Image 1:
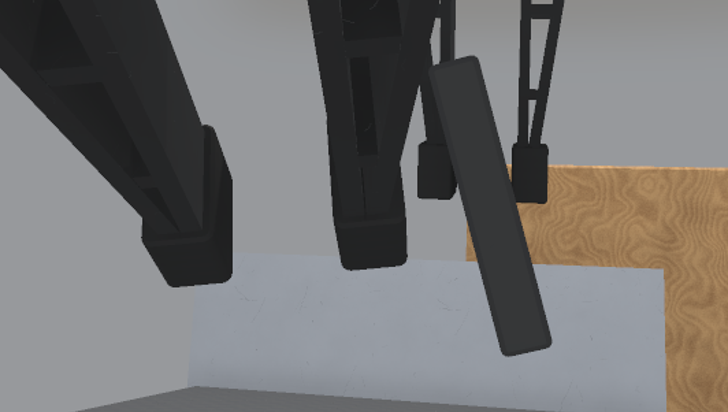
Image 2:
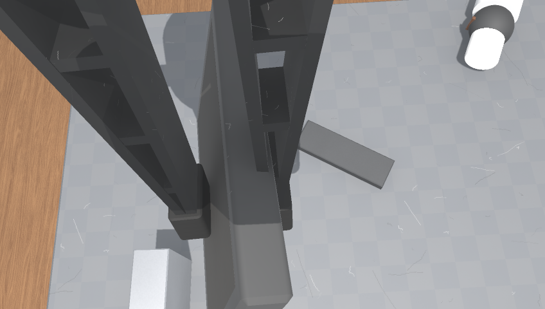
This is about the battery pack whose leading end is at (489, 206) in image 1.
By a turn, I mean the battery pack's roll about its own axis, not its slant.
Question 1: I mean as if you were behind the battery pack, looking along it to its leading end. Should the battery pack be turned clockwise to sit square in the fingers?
no
